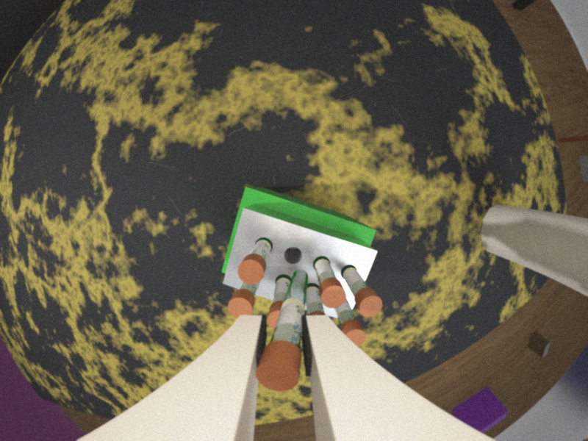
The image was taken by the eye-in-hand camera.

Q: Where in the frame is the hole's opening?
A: [293, 255]
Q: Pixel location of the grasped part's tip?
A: [300, 276]
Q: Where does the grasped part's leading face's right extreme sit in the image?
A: [307, 276]
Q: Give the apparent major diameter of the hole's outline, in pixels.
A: 18
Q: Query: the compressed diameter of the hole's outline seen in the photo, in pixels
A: 17
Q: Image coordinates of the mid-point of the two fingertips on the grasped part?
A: [283, 324]
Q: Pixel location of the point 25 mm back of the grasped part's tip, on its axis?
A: [296, 294]
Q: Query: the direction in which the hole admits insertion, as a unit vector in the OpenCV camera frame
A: [0.01, -0.13, 0.99]
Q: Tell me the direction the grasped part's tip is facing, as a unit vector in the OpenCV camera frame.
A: [0.11, -0.09, 0.99]
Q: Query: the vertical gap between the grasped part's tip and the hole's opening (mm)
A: 10.4
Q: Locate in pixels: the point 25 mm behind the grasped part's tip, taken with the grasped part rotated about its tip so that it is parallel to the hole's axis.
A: [301, 297]
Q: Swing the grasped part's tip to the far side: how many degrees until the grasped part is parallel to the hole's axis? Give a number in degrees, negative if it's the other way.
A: -3
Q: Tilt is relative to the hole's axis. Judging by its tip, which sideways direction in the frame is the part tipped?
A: Right
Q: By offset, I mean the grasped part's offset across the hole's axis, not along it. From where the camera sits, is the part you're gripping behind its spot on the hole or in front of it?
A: Behind
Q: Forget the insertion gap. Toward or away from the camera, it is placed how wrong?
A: Too far away from the camera
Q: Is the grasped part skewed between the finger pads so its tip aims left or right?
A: Right
